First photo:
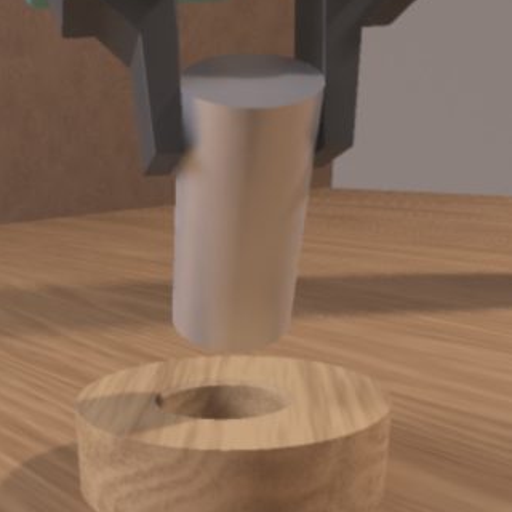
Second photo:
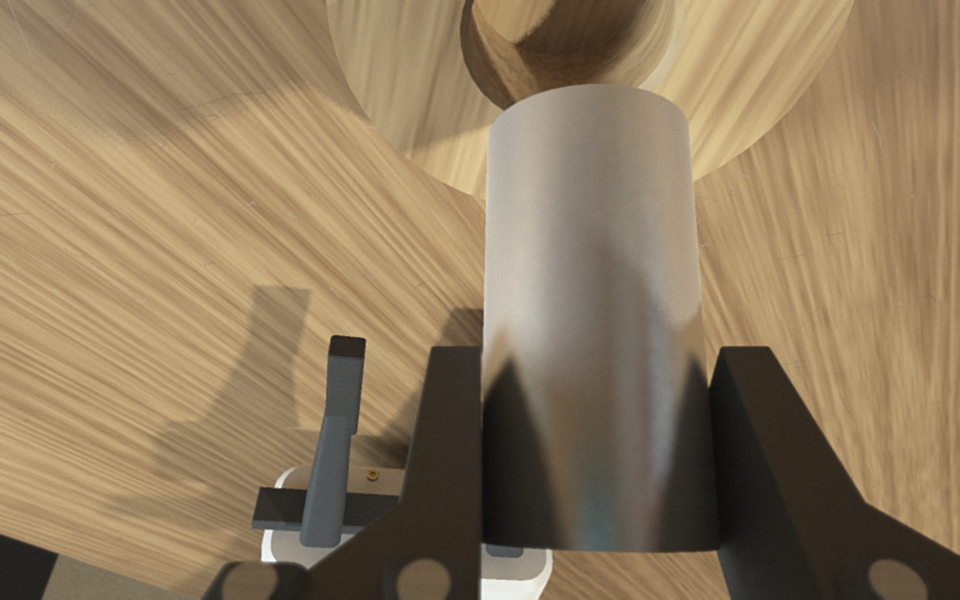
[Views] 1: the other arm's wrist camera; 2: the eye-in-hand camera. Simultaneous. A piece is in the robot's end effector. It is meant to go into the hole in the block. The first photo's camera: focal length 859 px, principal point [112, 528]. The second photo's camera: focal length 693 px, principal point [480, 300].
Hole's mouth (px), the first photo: [223, 397]
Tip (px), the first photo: [230, 317]
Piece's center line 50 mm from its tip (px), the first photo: [247, 124]
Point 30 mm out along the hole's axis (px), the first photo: [224, 288]
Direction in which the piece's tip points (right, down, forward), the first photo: [0.03, 0.68, 0.73]
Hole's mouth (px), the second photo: [572, 35]
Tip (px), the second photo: [586, 141]
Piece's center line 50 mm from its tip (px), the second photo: [594, 470]
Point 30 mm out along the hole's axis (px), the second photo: [587, 148]
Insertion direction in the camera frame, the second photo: [0.01, -0.78, 0.62]
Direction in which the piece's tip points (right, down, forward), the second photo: [0.02, -0.96, 0.28]
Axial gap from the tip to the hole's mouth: 23.2 mm
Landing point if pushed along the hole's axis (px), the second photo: [574, 57]
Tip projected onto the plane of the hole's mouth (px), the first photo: [229, 401]

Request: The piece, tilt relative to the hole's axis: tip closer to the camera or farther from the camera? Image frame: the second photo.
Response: Closer

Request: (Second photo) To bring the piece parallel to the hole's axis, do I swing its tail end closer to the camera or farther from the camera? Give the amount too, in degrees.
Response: Closer, 21°

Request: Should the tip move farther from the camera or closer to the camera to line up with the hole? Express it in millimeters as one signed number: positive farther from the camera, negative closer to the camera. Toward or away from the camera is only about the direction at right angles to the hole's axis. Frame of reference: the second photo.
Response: -4.3

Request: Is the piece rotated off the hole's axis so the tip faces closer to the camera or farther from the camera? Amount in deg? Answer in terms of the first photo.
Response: Farther, 21°

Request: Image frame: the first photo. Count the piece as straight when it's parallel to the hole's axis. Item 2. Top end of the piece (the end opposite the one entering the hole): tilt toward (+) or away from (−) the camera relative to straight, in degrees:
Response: 21°
